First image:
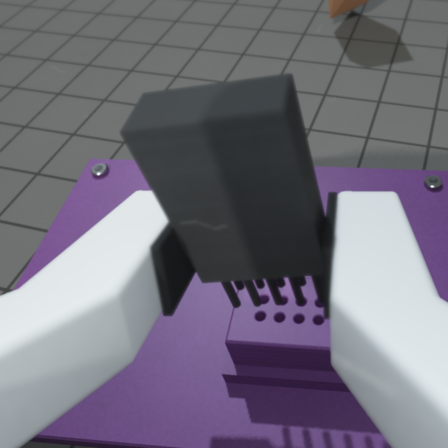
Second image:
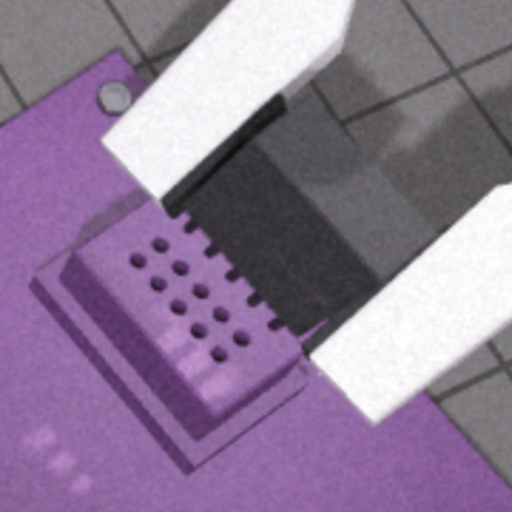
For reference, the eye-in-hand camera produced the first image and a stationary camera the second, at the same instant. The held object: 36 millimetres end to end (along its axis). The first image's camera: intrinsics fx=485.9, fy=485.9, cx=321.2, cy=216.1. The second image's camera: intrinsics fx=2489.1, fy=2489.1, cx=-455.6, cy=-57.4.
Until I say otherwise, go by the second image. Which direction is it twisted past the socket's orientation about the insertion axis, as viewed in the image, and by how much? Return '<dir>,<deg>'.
counterclockwise,3

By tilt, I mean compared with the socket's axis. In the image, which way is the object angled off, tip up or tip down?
Tip up

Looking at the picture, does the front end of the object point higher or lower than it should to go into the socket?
higher

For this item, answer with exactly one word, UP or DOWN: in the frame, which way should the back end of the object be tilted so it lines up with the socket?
UP

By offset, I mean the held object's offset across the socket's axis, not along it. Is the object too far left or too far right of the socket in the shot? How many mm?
Right, 3 mm

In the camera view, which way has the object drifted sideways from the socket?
To the right

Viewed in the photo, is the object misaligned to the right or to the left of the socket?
Right
